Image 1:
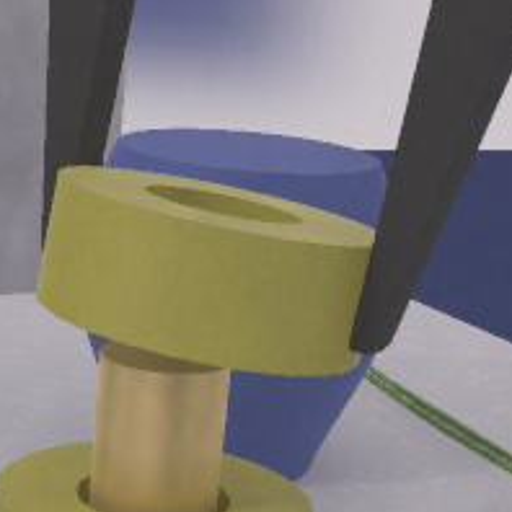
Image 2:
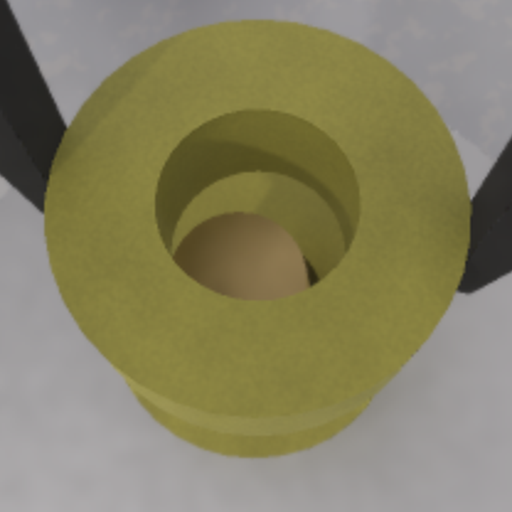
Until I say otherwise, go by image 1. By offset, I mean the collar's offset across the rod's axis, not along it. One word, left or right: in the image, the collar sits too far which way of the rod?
right

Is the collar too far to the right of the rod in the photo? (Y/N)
Y

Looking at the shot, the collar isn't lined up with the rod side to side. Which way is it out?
Right

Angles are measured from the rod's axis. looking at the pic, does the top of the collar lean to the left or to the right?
right

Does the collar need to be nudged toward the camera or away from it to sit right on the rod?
Toward it

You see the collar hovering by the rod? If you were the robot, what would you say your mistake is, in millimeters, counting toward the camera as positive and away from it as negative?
-2.1 mm

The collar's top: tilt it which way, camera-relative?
Toward the camera.

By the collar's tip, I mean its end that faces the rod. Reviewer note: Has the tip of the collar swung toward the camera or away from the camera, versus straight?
The tip has swung 3° toward the camera.

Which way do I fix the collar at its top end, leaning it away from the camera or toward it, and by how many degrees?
Toward the camera, 3°
